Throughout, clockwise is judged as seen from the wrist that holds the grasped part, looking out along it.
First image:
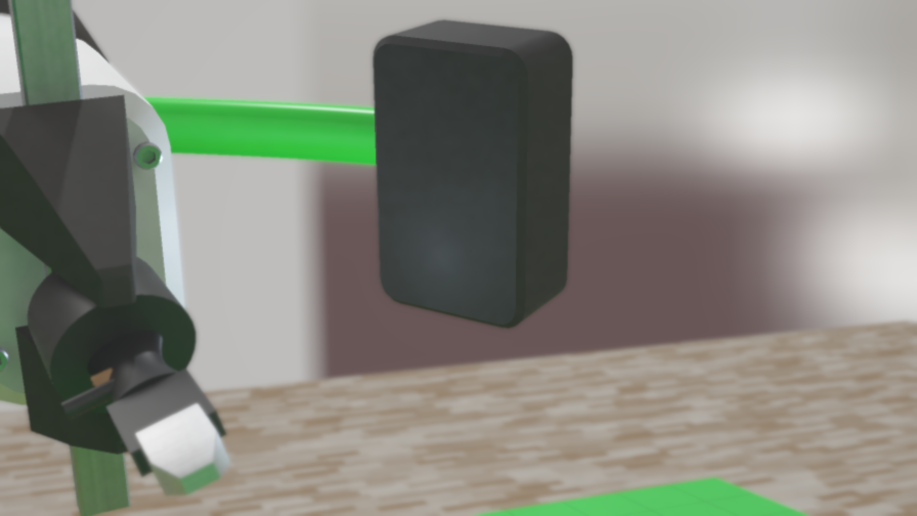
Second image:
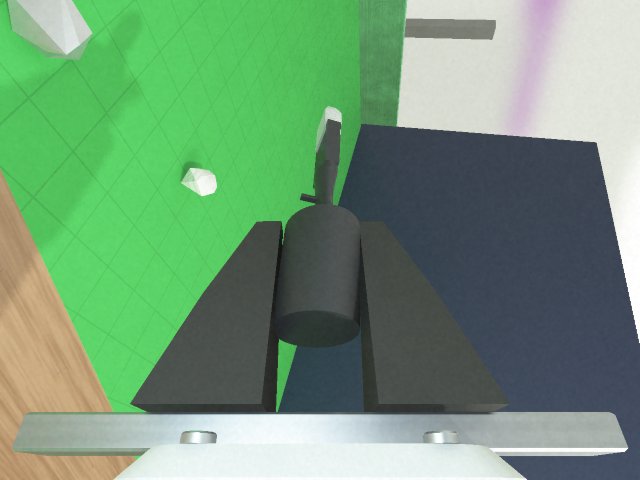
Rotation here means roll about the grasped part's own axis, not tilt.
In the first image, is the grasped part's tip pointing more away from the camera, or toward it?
toward

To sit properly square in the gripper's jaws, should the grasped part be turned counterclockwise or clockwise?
counterclockwise

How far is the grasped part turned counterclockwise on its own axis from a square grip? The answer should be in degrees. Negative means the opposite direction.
-16
